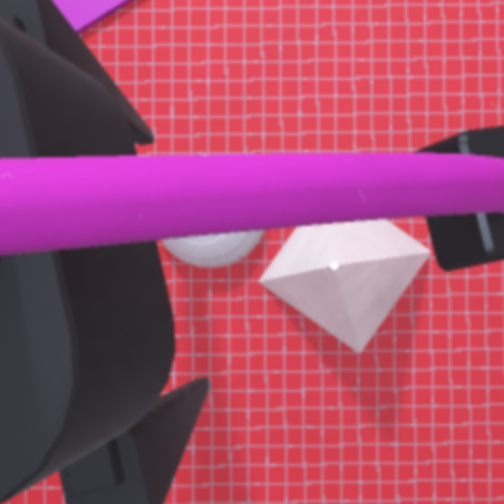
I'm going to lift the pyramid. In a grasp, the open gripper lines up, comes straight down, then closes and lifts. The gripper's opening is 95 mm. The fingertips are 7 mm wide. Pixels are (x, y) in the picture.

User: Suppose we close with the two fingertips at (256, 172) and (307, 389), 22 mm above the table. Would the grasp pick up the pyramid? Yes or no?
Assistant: No
